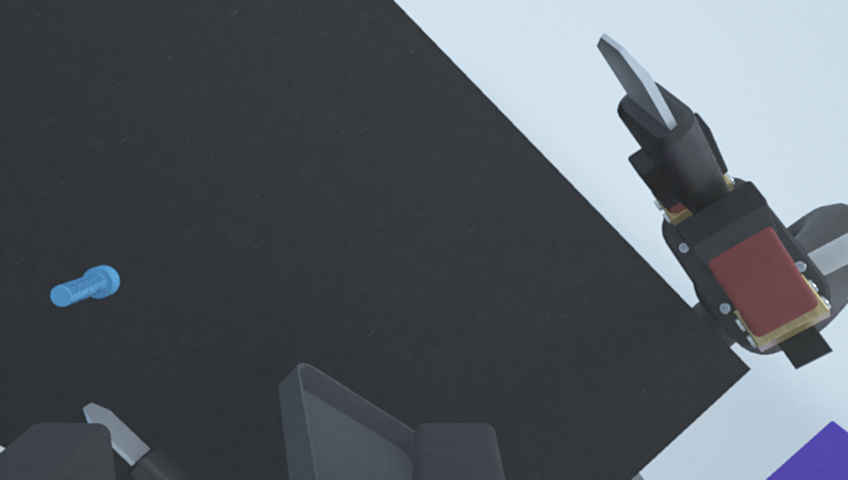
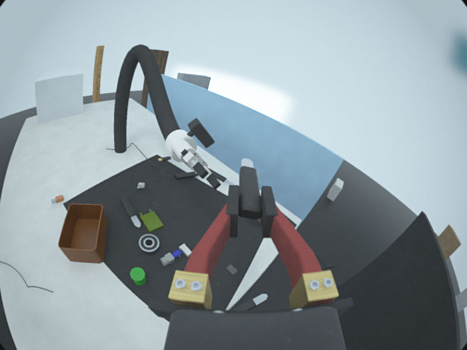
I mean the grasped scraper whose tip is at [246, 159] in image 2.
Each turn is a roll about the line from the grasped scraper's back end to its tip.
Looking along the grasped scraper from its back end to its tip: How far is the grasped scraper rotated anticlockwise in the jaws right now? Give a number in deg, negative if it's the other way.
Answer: -12
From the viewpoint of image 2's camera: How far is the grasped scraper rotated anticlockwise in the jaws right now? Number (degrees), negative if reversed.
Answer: -12
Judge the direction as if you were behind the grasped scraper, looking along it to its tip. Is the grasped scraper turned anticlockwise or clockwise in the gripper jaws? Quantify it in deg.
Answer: clockwise, 12°
